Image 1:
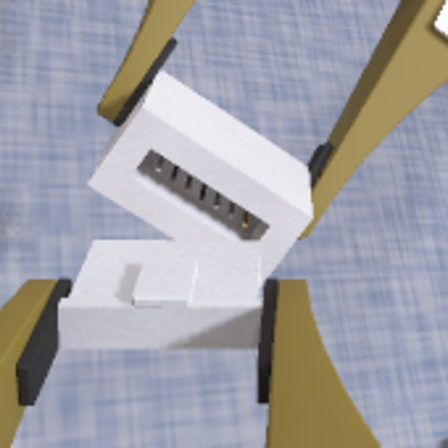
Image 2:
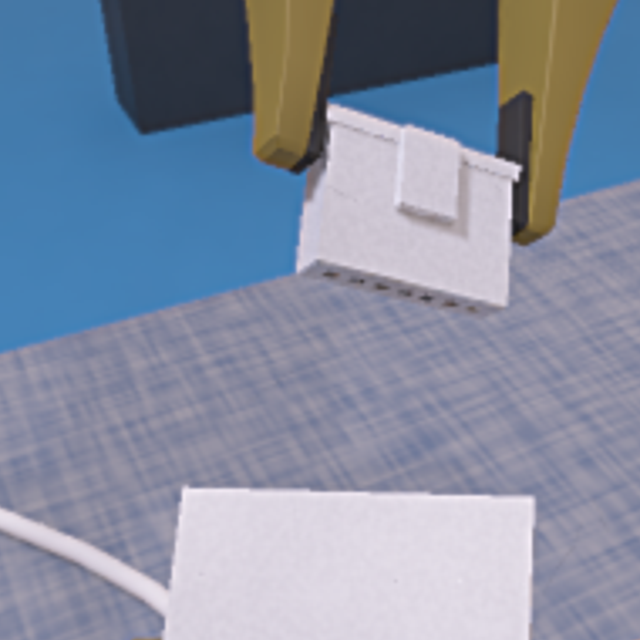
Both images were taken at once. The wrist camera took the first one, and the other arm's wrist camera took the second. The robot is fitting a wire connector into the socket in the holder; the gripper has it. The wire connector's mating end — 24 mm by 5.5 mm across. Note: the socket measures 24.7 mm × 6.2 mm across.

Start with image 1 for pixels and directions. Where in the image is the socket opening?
[201, 201]

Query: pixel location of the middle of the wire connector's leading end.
[178, 256]

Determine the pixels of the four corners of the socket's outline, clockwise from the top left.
[150, 148], [270, 225], [250, 252], [130, 176]

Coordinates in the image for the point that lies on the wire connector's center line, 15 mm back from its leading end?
[164, 312]

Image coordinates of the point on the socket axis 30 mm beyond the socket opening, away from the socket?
[184, 288]

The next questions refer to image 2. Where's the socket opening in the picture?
[370, 504]

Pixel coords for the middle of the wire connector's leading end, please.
[404, 292]

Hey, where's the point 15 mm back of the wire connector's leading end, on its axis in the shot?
[414, 173]

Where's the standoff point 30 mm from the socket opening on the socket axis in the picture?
[391, 242]

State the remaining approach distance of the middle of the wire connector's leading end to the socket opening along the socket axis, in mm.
23.7 mm

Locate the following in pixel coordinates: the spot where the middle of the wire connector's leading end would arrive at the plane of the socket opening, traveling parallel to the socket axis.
[389, 504]

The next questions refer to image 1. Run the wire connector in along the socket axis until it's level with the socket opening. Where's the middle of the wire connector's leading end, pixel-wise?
[192, 192]

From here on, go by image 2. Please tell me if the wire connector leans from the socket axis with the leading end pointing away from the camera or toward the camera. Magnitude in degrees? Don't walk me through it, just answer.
Toward, 2 degrees

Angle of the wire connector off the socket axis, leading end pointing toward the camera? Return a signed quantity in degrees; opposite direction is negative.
2

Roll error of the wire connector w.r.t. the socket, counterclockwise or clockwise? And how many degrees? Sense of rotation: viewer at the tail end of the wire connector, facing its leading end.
Counterclockwise, 34 degrees

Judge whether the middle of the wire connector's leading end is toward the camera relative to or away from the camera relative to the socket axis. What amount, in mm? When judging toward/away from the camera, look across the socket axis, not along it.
Toward, 0.8 mm

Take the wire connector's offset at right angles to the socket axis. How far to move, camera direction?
0.8 mm away from the camera.

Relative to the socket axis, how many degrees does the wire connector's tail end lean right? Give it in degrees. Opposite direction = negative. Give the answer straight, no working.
0

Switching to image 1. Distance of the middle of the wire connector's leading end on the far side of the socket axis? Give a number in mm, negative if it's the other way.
-1.3

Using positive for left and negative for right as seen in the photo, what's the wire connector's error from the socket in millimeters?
+1.7 mm

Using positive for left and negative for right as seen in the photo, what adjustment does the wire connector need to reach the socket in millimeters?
-1.7 mm
